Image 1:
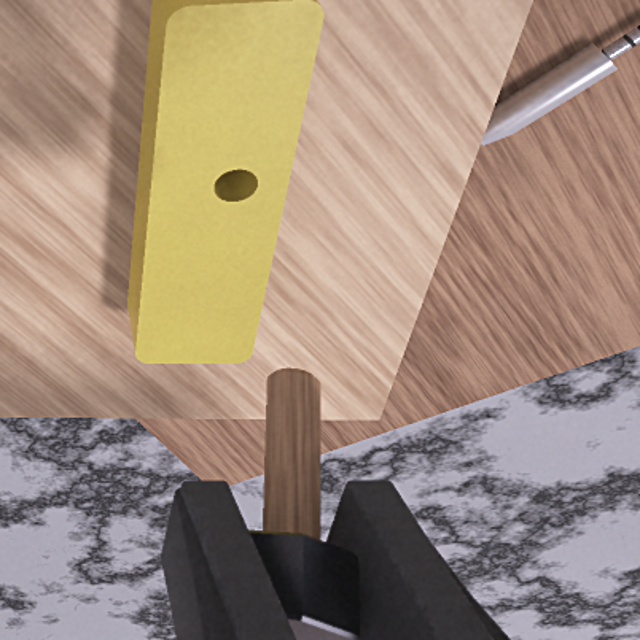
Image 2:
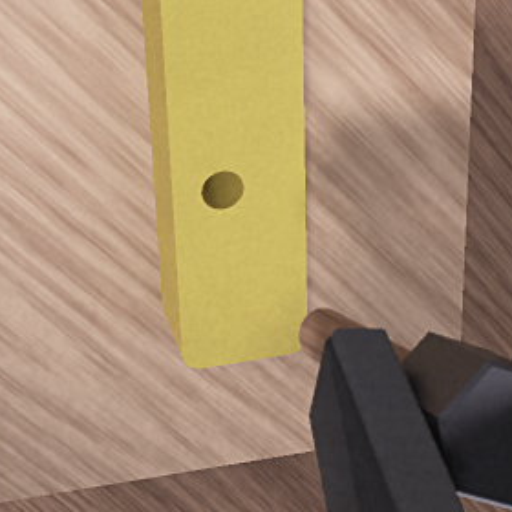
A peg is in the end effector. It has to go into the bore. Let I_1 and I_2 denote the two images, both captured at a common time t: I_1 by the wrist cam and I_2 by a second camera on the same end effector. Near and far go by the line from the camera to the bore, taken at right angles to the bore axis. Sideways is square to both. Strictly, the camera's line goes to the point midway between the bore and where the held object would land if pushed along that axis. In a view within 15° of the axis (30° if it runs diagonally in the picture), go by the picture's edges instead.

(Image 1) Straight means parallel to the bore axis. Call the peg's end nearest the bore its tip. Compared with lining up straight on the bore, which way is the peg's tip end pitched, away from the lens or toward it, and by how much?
Toward the lens, 13°
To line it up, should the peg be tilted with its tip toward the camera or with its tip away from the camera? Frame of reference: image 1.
Tilt it 13° with its tip away from the camera.
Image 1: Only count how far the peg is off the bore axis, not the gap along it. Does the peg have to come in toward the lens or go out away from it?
in
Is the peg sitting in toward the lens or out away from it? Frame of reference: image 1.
out
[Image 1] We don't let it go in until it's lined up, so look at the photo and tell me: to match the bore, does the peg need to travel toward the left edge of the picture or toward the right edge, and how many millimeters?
Toward the right edge, 1 mm
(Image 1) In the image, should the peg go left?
No
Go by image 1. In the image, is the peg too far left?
Yes
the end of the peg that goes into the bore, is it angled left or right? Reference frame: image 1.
right
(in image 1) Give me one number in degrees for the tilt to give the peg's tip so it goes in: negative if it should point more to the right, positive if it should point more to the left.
+17°
